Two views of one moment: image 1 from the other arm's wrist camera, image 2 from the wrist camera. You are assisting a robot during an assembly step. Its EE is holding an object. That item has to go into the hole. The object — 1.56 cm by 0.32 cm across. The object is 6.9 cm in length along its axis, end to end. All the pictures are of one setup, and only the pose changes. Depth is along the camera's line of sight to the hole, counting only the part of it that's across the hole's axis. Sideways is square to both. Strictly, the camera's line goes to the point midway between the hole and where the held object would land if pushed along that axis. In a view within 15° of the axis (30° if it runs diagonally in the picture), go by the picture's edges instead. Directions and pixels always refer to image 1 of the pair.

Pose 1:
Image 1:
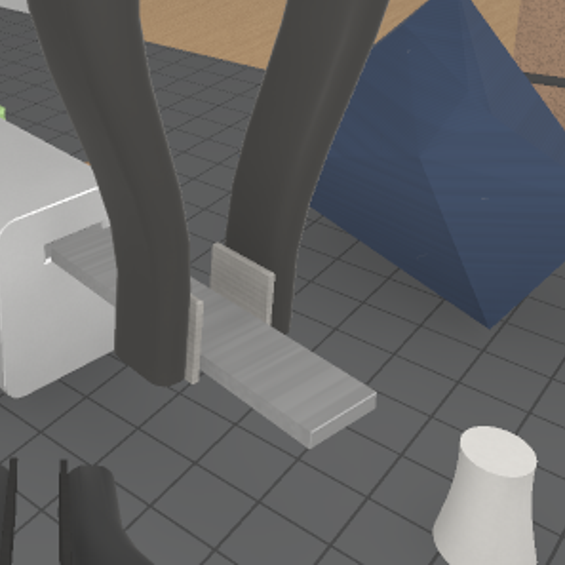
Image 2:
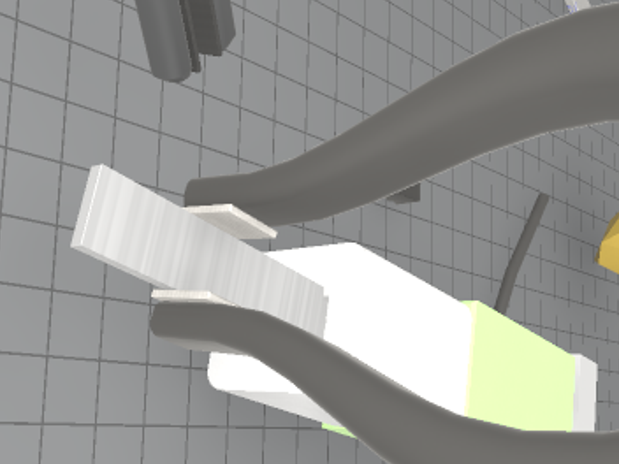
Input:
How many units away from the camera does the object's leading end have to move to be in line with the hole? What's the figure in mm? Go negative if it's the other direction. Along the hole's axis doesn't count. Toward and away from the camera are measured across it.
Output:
1.7
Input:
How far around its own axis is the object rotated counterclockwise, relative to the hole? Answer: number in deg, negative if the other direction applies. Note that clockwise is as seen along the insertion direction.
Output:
-1
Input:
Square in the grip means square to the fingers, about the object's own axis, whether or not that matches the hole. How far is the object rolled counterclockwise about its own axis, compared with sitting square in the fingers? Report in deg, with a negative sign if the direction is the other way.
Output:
3
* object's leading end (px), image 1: (80, 243)

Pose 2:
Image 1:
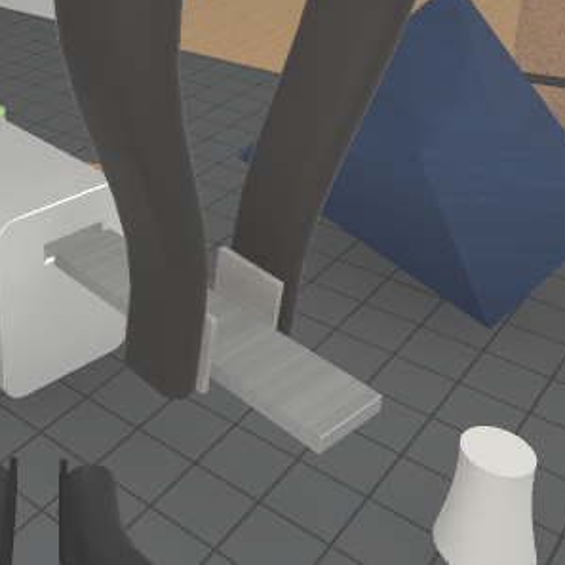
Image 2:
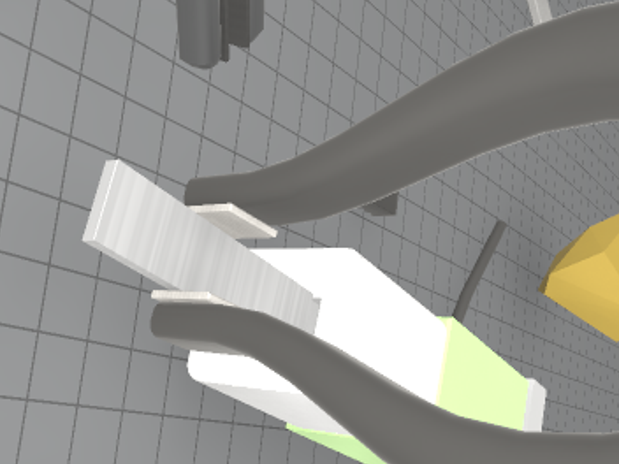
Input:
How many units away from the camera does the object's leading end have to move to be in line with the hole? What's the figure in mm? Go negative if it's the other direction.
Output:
0.1
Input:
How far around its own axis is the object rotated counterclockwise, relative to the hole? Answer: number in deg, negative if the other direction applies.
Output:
0
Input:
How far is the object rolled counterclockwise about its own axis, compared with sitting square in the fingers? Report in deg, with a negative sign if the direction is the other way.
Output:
2
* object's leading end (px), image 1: (82, 246)

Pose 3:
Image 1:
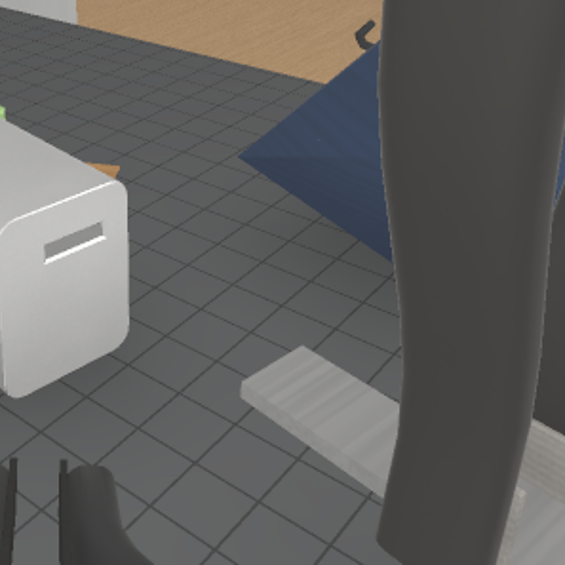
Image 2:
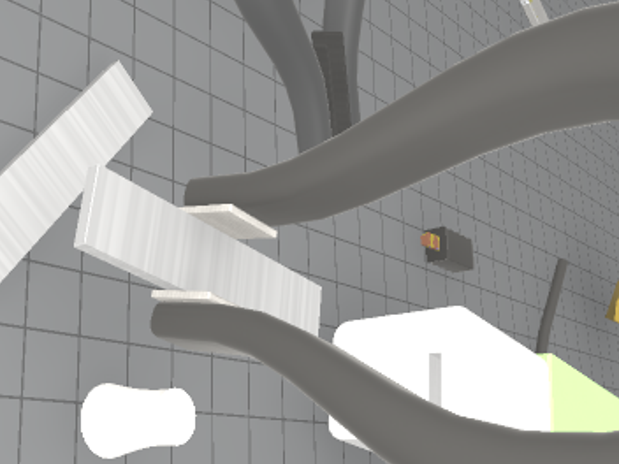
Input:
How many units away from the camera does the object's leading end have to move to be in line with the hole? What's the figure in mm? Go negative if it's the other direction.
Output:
-0.1
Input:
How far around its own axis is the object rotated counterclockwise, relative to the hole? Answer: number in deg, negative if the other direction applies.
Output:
0
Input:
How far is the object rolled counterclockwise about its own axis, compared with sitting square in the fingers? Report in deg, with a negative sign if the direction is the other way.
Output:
10
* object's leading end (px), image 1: (271, 370)

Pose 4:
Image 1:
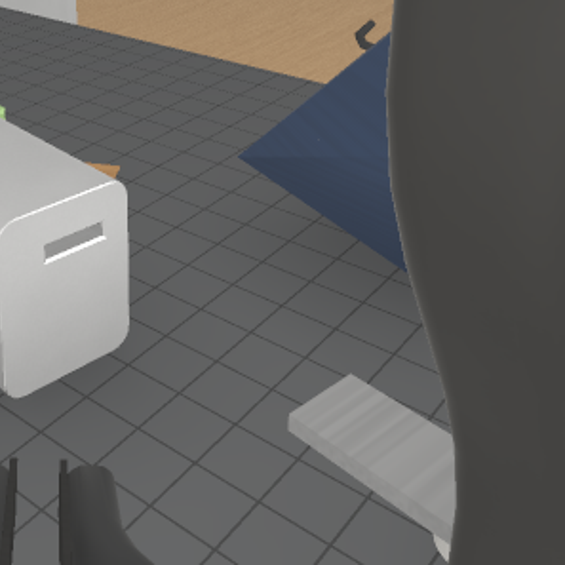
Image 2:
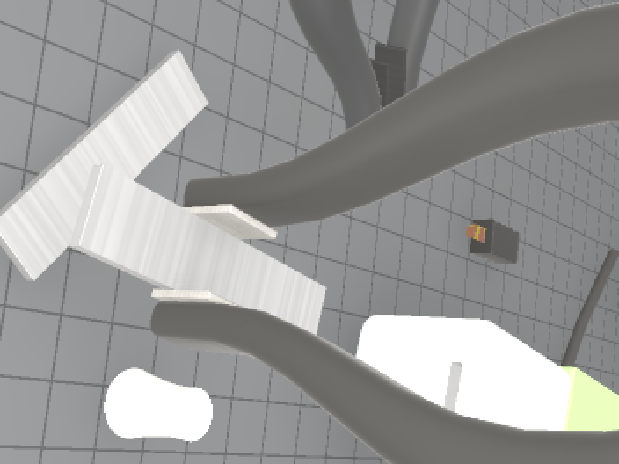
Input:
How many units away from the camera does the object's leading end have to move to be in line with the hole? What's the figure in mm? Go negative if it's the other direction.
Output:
0.0
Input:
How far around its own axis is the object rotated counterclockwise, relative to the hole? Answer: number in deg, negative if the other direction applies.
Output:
0
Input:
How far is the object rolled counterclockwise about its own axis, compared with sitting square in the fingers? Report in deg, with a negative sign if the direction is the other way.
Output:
0
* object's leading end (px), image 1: (319, 400)

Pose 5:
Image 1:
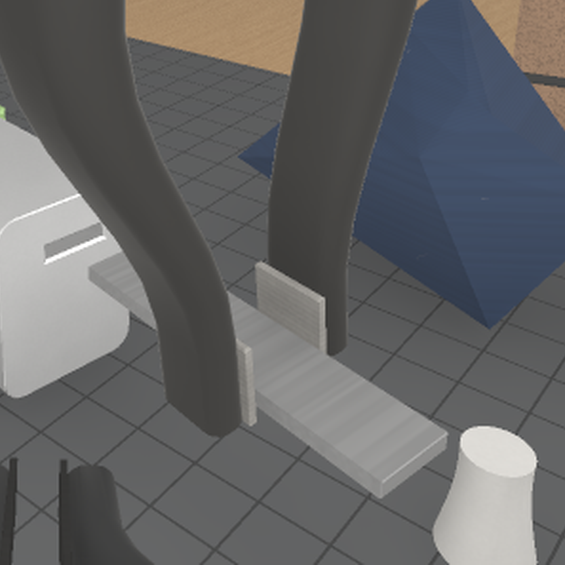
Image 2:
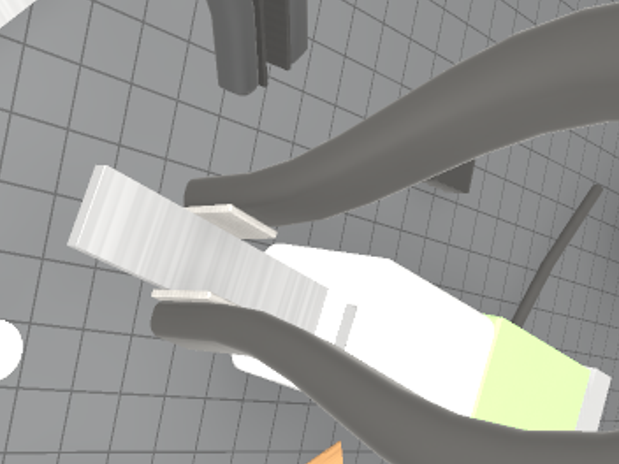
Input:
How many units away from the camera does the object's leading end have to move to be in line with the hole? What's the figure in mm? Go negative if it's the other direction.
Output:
2.0
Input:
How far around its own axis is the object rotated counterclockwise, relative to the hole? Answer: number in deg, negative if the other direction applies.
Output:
2
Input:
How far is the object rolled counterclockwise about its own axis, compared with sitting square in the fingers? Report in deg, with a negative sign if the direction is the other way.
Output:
-6
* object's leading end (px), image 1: (118, 259)

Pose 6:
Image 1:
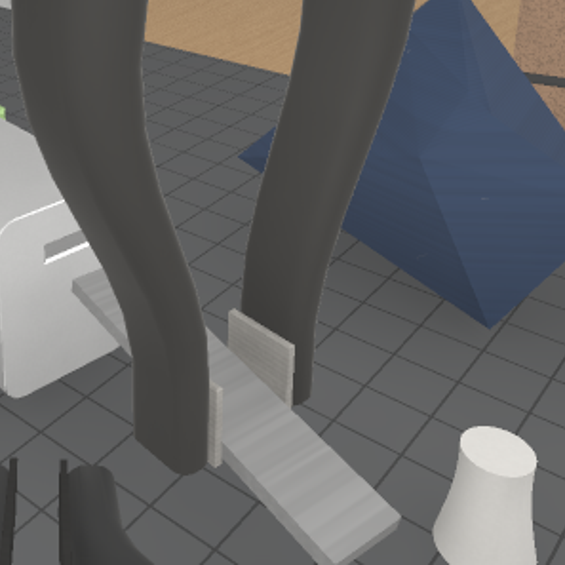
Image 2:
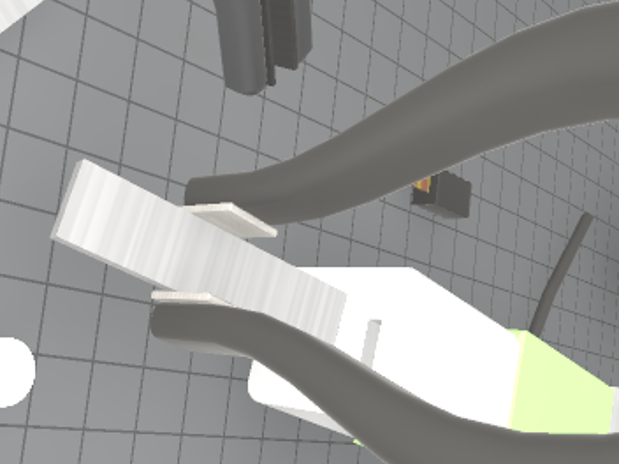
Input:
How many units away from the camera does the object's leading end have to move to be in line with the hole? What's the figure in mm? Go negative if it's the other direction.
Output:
0.7
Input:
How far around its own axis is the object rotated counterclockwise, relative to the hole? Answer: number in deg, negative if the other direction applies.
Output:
-1
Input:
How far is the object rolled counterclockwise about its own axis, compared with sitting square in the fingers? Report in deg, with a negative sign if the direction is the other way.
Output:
0
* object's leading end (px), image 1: (102, 272)
